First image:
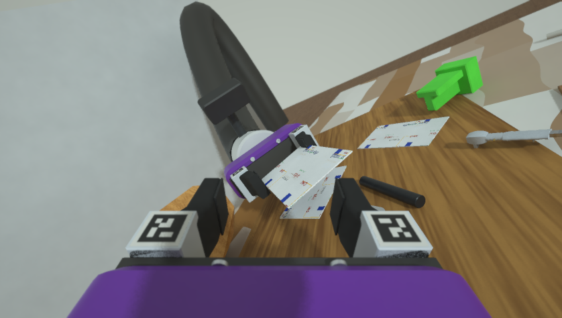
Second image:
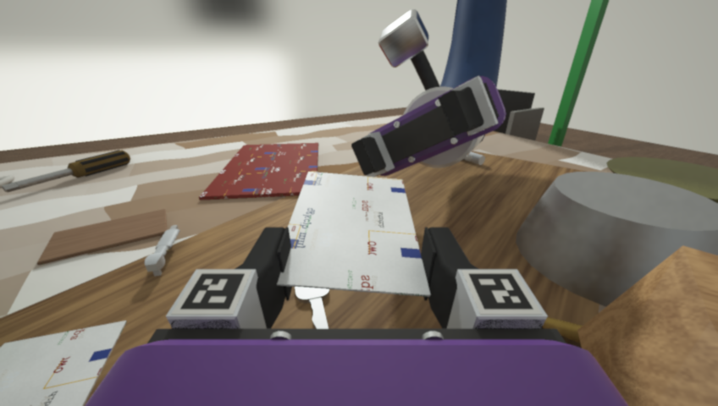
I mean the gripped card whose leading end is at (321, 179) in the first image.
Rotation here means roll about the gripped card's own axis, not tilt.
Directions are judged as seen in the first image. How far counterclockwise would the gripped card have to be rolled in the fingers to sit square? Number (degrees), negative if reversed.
-5

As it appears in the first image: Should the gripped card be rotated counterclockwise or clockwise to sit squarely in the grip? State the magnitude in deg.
5° clockwise

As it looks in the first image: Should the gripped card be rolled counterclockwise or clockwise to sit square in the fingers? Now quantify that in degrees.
5° clockwise

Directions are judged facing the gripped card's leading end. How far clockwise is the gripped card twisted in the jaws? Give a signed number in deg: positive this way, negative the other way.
-5

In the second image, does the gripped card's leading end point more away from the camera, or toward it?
away
